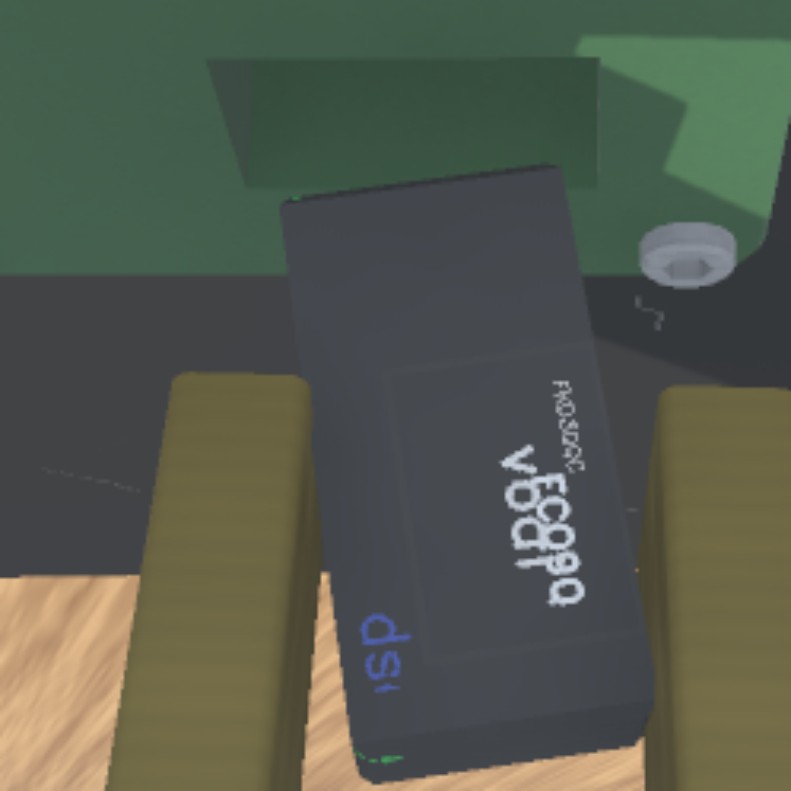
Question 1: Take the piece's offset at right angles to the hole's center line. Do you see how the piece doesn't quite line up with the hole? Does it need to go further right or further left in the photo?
It needs to go further left.
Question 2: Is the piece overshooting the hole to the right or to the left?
right
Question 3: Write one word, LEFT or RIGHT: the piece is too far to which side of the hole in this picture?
RIGHT
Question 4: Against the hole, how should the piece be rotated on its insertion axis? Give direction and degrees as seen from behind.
Anticlockwise 3°
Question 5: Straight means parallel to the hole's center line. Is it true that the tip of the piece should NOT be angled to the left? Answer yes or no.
yes
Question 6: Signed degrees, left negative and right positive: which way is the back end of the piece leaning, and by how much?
+10°
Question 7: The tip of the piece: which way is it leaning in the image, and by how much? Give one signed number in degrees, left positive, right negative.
10°
